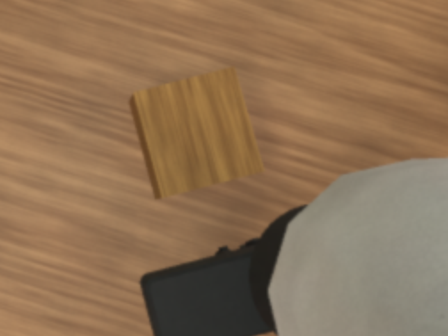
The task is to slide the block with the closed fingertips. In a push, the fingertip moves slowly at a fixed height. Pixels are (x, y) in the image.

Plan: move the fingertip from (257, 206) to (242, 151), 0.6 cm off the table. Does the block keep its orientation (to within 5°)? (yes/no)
no
